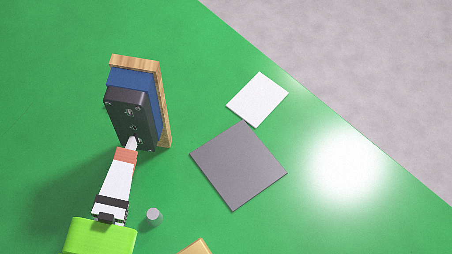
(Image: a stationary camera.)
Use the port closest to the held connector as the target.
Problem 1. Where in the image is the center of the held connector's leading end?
(135,135)
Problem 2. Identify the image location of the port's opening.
(134,127)
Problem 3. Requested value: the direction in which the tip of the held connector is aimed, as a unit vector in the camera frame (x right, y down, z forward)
[0.15, -0.69, 0.70]
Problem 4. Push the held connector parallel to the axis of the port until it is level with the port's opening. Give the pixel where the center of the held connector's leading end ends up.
(137,128)
